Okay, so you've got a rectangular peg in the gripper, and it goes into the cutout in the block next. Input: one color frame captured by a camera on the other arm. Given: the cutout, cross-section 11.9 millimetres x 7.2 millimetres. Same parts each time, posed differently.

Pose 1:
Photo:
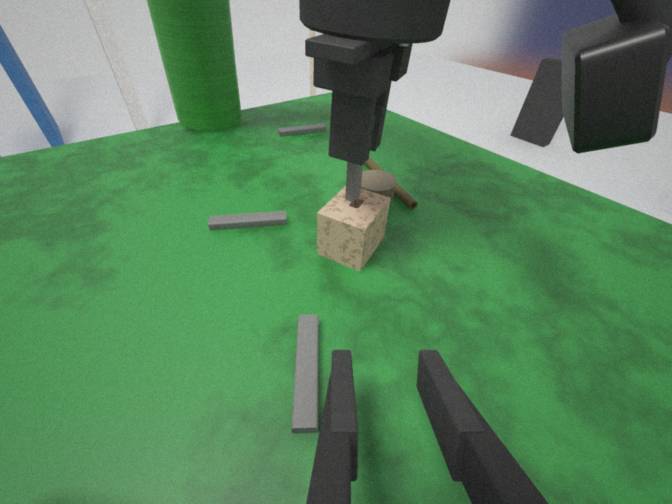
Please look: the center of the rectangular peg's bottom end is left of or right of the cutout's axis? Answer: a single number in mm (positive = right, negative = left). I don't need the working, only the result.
-3.2

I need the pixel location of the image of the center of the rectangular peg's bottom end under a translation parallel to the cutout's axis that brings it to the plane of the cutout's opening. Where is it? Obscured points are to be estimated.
(352, 197)

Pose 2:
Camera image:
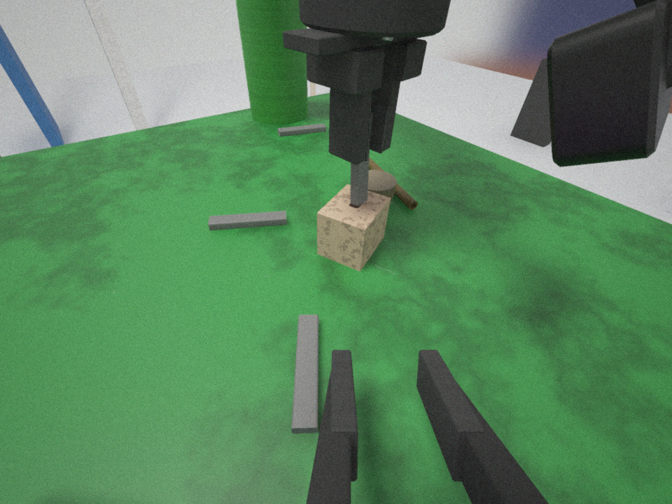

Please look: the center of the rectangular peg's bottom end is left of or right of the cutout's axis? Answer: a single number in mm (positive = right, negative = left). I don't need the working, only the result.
1.4

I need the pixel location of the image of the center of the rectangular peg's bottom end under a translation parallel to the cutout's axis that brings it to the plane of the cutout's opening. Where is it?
(358, 203)

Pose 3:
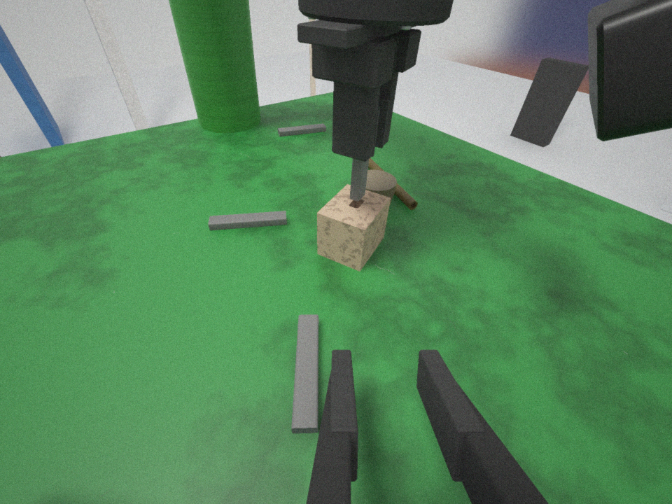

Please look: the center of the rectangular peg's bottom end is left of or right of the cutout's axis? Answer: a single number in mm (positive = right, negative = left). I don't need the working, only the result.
0.0

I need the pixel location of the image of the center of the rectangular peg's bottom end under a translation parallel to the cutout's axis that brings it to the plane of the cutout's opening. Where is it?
(356, 203)

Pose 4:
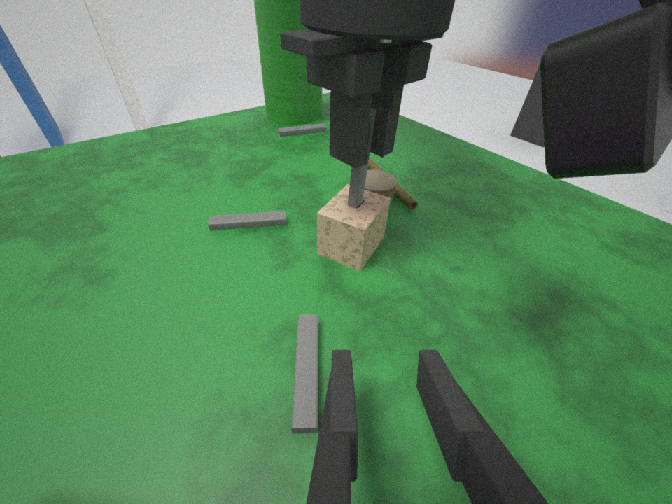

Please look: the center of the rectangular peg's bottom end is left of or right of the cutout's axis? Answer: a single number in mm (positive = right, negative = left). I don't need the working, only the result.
-1.2

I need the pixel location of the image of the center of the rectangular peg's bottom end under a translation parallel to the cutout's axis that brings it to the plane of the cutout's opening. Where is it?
(354, 204)

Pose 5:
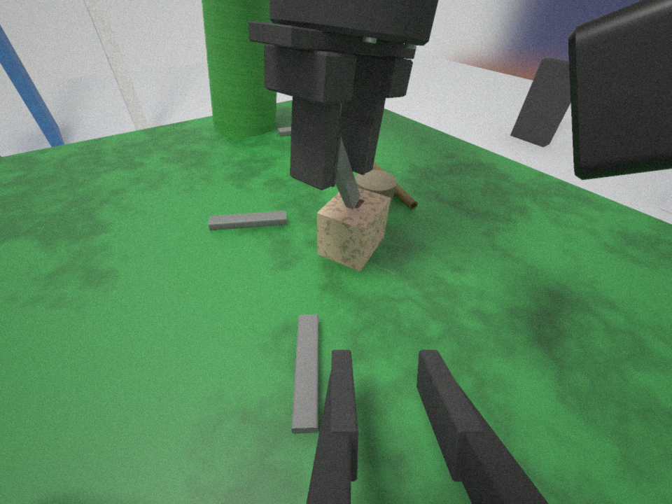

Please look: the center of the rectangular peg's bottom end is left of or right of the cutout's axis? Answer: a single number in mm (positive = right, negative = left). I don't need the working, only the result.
-2.8

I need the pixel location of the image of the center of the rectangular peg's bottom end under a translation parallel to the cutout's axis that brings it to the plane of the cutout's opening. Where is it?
(352, 206)

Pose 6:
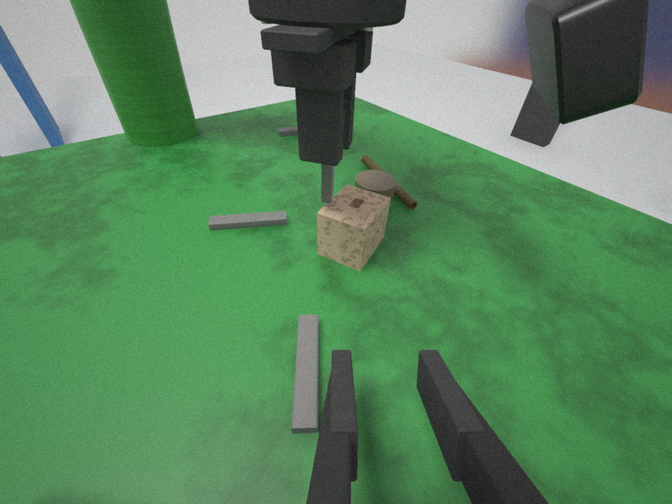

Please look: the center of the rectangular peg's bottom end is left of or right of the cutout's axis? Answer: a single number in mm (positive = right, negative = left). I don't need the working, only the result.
-20.1

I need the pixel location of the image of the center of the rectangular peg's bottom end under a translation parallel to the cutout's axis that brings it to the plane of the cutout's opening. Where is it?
(327, 203)

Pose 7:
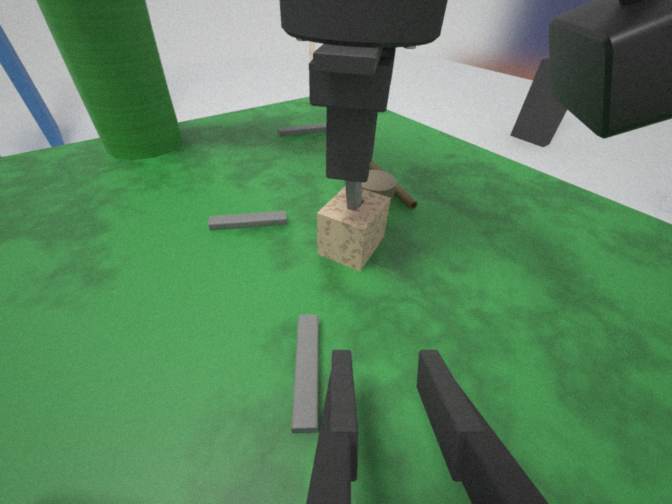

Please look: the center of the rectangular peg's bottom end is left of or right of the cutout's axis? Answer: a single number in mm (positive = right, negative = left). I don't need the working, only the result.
-1.4

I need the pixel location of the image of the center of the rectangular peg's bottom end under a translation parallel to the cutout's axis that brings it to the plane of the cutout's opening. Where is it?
(354, 206)

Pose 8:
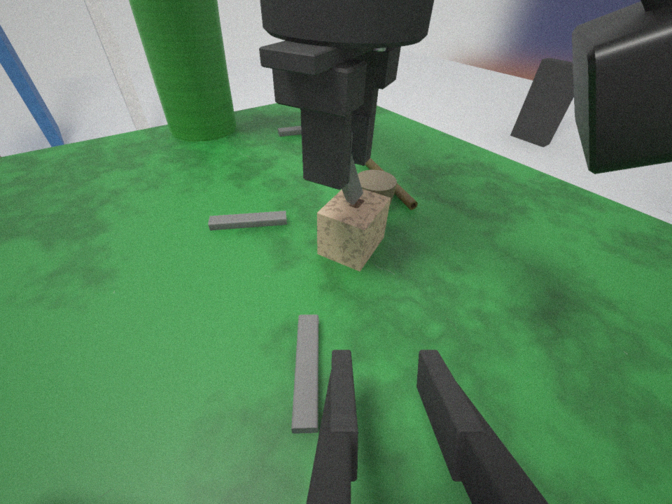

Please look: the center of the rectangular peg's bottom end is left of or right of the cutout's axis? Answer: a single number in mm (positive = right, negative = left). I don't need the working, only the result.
-1.8

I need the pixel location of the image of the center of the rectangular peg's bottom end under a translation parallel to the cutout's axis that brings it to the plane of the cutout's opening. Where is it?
(354, 203)
